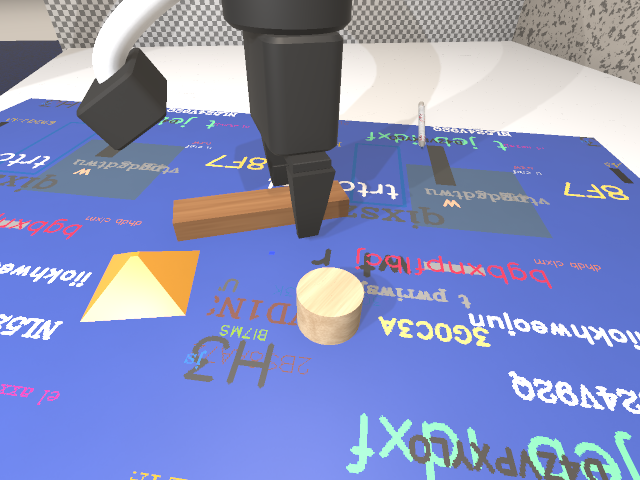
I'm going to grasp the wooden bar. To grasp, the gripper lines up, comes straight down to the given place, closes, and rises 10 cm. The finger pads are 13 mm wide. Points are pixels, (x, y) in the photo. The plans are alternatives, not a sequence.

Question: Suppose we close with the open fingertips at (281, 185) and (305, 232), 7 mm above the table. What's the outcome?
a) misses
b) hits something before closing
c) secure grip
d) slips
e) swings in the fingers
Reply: c

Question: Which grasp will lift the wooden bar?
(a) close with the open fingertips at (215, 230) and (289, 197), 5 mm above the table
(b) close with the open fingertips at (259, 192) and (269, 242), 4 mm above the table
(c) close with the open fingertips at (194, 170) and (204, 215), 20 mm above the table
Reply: (b)

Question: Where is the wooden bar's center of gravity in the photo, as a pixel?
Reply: (263, 208)
